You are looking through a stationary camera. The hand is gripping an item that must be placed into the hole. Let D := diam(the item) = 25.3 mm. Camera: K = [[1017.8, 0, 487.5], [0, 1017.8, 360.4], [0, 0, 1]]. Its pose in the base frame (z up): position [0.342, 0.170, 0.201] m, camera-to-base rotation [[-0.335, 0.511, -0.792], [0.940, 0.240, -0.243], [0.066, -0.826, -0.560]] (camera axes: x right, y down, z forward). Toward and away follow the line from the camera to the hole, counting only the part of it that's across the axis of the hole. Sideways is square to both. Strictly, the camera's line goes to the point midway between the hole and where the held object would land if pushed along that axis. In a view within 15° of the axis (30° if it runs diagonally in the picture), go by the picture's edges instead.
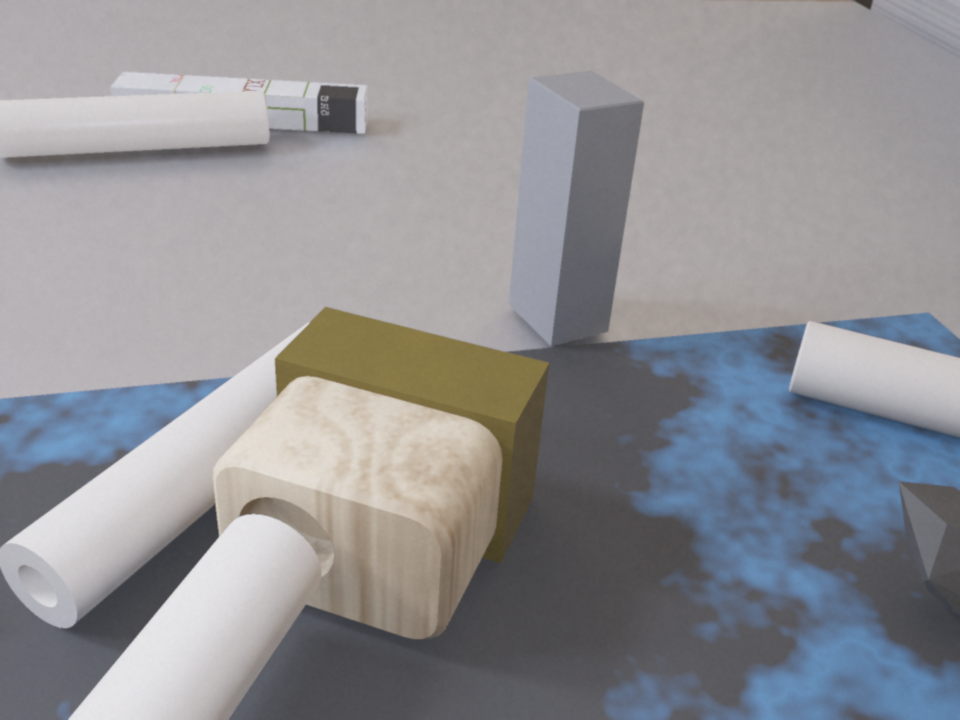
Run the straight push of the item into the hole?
Yes. It's lined up and straight, so guide it straight in.
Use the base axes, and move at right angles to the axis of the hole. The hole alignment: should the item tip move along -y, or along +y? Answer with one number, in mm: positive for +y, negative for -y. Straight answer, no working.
-0.1
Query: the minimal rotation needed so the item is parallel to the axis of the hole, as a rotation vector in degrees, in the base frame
[0, 0, 0]
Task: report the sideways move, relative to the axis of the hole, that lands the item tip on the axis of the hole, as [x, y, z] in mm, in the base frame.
[0.0, -0.1, 0.0]
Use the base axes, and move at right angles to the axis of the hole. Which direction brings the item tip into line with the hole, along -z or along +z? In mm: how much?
0.0 mm
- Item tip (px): (273, 556)
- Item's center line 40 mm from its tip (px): (176, 686)
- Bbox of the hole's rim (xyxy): [238, 497, 333, 580]
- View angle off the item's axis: 53°
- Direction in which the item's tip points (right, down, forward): [0.33, -0.51, 0.79]
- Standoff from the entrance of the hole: 6.2 mm
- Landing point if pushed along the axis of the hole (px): (286, 539)
